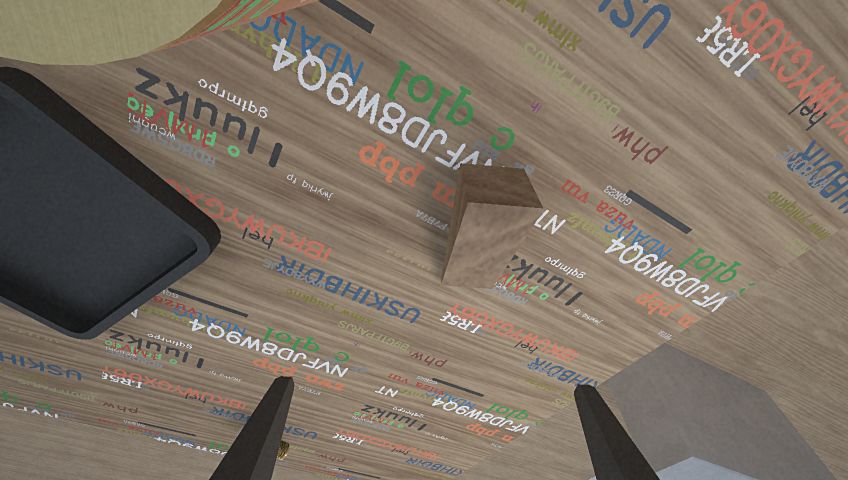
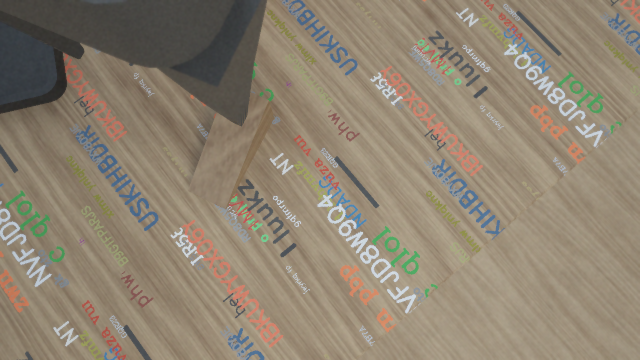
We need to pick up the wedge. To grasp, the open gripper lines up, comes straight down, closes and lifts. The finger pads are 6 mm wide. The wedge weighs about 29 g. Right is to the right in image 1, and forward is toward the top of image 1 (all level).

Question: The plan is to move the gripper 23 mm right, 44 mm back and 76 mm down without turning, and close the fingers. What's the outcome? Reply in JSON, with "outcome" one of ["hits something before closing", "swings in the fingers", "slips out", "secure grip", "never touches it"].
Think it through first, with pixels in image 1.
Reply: Open fingertips: (389, 301) and (552, 307)
Their height above the table: 17 mm
Way in: clear.
Between the pads: nothing. They close 12 mm short of it.
Answer: {"outcome": "never touches it"}

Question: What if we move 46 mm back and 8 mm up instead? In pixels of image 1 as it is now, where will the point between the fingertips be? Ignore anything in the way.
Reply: (434, 470)

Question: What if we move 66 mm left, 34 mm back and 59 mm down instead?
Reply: (304, 316)

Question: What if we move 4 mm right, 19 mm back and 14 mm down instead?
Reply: (443, 377)

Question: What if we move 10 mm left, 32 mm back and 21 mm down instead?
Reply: (409, 381)

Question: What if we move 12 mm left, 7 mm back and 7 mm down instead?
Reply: (401, 378)

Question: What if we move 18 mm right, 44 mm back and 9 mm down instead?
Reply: (475, 422)

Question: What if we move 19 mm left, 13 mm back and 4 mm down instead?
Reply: (381, 393)

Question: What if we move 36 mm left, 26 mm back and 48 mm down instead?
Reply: (357, 322)
